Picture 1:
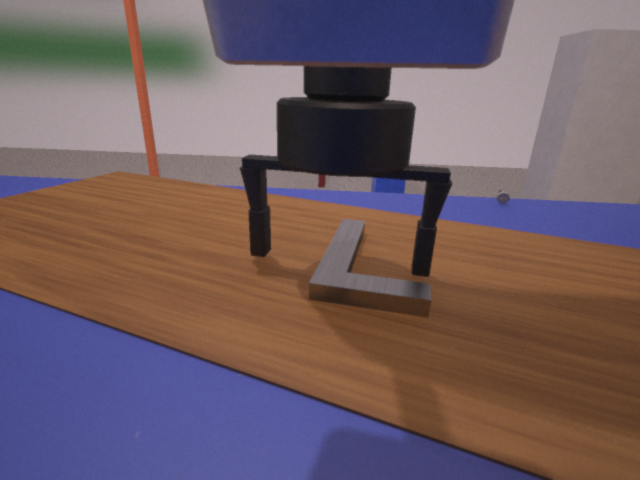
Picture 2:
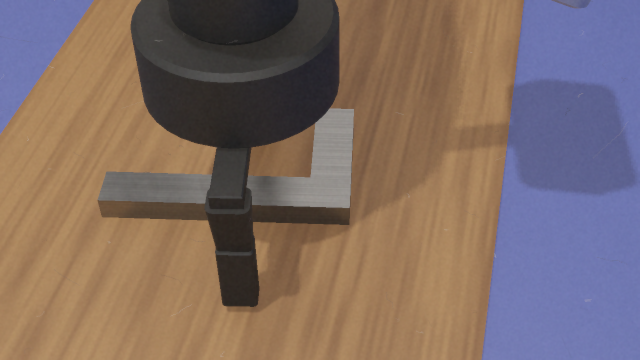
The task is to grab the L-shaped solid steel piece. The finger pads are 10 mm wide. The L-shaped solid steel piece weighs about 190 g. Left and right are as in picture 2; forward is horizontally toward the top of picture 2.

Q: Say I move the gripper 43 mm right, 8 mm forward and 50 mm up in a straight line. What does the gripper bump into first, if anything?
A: Nothing
